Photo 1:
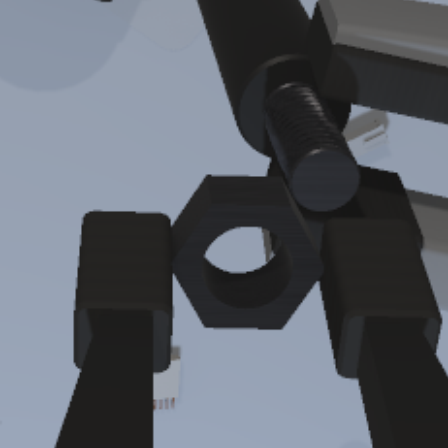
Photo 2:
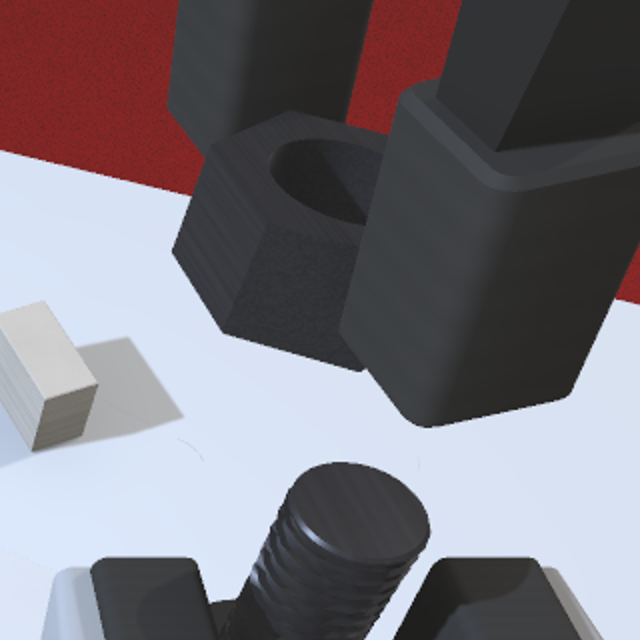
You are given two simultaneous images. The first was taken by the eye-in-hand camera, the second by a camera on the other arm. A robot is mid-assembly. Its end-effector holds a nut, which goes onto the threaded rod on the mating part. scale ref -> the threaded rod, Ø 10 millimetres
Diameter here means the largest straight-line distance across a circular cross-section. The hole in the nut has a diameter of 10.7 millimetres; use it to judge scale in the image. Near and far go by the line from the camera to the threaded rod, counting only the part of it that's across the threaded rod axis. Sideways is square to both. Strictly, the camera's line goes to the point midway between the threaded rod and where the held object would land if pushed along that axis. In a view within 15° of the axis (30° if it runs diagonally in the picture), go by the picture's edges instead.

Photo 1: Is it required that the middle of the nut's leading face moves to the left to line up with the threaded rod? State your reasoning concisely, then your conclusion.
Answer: Leading end at [239, 234], threaded rod at [325, 180]
Gap along the axis ≈ 9.2 mm
Pushed straight on, it lands at [229, 196]
Its miss has a component of 95.3 px to the left
Scale that way ≈ 7.5 px/mm
Offset = 95.3 / 7.5 = 12.7 mm
=> no

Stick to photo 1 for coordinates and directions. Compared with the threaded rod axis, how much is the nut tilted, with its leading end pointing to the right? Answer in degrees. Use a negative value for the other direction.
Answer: 1

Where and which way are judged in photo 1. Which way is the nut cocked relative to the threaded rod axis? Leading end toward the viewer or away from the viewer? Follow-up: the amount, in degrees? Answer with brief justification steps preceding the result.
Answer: If it were straight, the nut would be seen about 33° from end-on
It's seen about 28° from end-on
Its back end leans 33 - 28 = 5° toward the viewer, so its leading end points away from the viewer
=> away, 5°
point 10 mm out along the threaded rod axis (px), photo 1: [343, 221]
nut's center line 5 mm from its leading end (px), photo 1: [244, 253]
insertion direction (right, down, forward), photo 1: [-0.07, -0.32, 0.94]
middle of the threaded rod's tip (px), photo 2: [360, 508]
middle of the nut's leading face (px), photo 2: [299, 291]
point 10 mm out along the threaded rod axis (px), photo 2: [418, 404]
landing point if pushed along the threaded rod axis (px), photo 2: [258, 388]
